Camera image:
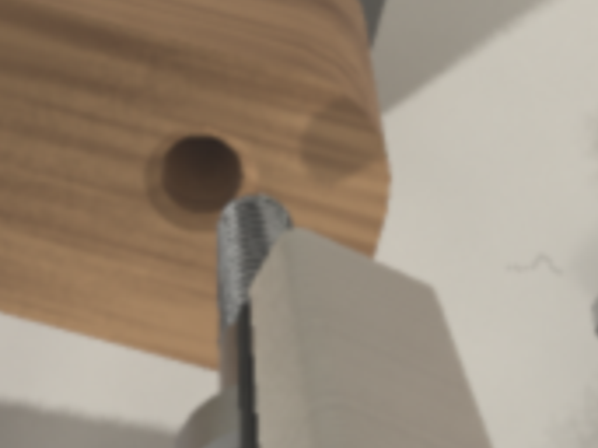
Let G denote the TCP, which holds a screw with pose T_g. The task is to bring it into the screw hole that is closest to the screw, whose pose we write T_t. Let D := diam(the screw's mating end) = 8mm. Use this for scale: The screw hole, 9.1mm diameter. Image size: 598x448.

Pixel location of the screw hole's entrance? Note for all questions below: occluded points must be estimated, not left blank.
(200, 179)

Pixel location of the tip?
(255, 226)

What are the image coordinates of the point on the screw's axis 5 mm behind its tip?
(257, 253)

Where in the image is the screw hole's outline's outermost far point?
(196, 219)

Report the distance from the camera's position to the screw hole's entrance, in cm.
14.4 cm

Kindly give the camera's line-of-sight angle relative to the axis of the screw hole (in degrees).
24

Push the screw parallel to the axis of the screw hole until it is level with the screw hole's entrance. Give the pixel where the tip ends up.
(257, 203)

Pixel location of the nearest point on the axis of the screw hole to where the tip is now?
(196, 202)

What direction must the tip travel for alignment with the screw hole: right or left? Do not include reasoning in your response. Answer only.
left

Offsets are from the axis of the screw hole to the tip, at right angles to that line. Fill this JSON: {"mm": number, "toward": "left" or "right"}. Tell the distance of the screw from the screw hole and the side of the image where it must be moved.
{"mm": 6.3, "toward": "left"}

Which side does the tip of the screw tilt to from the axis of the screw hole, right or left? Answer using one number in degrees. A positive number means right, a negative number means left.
-4

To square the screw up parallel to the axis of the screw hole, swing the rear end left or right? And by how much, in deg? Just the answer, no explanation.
4 degrees left

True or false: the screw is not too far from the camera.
False

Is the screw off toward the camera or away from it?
away
